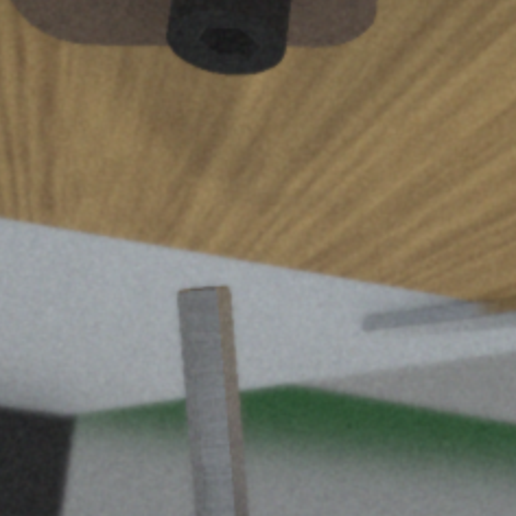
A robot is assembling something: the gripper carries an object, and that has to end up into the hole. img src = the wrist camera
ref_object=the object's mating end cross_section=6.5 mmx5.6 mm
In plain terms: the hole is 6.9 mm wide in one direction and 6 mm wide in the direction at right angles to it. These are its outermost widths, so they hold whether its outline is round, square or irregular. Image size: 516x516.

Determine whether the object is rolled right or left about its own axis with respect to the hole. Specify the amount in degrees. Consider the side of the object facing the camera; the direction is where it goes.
10° right

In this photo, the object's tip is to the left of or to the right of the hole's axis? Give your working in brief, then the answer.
Leading end at [203, 287], hole at [225, 45]
Gap along the axis ≈ 28.4 mm
Pushed straight in, it lands at [231, 66]
Its miss has a component of 7.6 px right
Scale that way ≈ 8.24 px/mm
Offset = 7.6 / 8.24 = 0.9 mm
=> Right

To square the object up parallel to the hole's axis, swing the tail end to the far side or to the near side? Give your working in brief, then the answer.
If it were straight, the object would be seen about 77° from end-on
It's seen about 88° from end-on
Its tail end leans 88 - 77 = 11° to the far side, so its leading end points to the near side
=> Near side

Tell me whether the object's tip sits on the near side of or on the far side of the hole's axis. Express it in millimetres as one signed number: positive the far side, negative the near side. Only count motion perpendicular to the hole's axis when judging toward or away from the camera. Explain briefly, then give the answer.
Leading end at [203, 287], hole at [225, 45]
Gap along the axis ≈ 28.4 mm
Pushed straight in, it lands at [231, 66]
Its miss has a component of 20.3 px to the far side
Scale that way ≈ 4.25 px/mm
Offset = 20.3 / 4.25 = 4.8 mm
=> 4.8

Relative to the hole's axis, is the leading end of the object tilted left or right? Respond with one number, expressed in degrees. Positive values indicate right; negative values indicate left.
-12

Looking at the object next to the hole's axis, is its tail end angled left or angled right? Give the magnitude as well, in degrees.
12° right
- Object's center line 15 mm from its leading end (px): [213, 413]
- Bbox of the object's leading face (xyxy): [177, 285, 228, 289]
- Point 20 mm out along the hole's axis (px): [205, 205]
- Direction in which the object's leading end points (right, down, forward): [-0.08, -1.00, -0.04]
